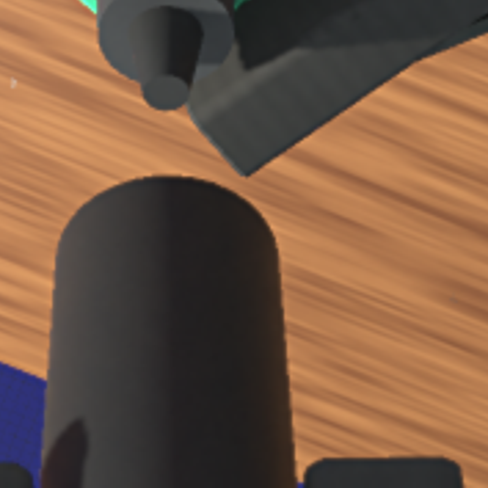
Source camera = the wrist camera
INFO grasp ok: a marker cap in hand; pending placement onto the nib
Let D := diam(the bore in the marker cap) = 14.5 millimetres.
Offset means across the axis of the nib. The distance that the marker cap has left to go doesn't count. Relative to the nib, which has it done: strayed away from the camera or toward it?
toward

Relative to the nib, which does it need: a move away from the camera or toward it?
away

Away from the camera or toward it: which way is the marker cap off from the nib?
toward

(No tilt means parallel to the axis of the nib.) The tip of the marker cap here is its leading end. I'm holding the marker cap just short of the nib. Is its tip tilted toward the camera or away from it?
Away from the camera.

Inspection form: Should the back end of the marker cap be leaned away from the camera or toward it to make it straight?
The back end should be leaned 5° away from the camera.

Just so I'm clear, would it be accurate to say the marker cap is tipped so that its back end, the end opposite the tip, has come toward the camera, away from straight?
Yes
